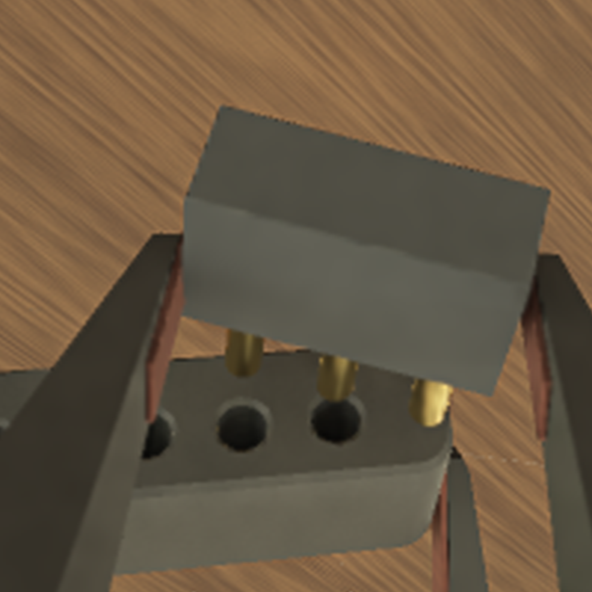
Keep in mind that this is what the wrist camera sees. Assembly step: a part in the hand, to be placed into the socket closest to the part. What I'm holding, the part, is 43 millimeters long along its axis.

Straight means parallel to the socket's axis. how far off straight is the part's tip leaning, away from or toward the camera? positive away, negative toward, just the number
+3°
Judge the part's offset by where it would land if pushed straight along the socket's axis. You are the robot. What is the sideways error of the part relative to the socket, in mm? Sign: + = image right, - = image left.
+10.9 mm
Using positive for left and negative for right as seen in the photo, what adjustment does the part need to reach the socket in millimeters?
+10.9 mm
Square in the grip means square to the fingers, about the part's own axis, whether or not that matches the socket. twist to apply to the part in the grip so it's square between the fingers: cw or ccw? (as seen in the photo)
ccw
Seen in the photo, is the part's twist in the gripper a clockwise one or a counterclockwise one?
It's a clockwise twist.
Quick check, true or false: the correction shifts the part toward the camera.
True
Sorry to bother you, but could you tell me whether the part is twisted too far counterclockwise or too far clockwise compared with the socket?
Clockwise
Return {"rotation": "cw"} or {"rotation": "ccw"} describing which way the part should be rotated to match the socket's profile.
{"rotation": "ccw"}
